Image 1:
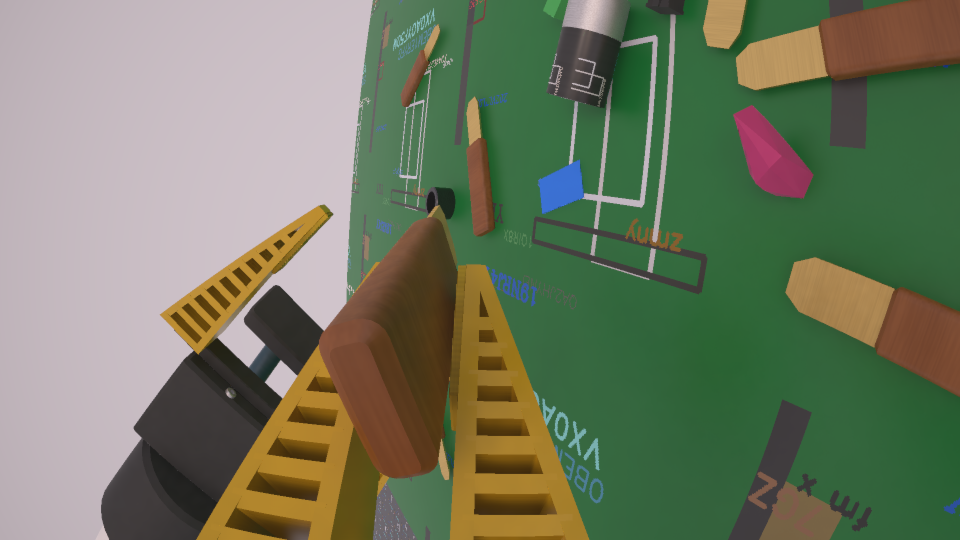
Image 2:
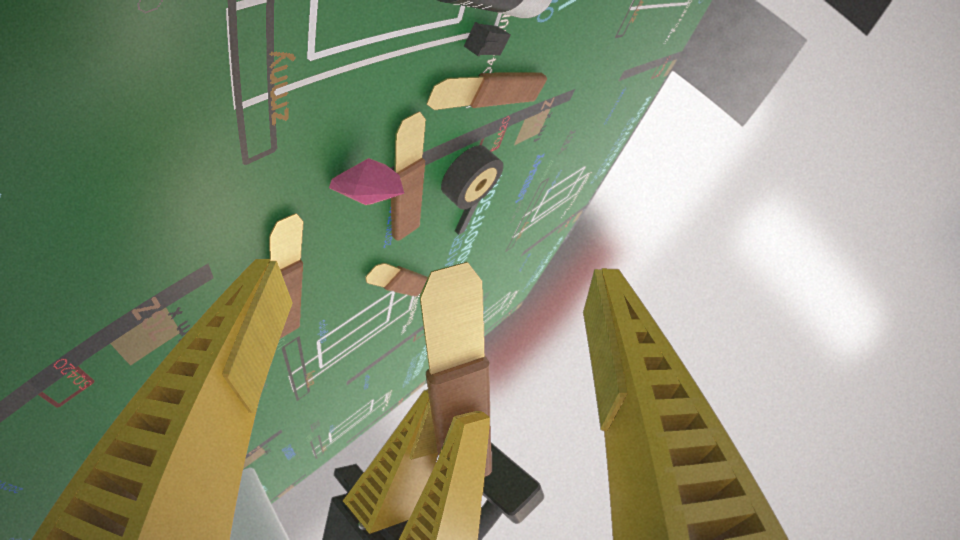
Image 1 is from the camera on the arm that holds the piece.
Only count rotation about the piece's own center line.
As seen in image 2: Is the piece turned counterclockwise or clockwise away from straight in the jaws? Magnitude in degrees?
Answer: clockwise, 18°
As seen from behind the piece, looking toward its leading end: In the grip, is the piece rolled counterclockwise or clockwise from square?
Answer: counterclockwise
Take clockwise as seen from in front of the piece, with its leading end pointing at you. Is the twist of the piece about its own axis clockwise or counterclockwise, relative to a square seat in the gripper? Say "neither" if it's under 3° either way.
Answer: clockwise
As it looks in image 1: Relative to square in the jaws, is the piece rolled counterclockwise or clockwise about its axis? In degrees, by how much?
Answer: counterclockwise, 18°
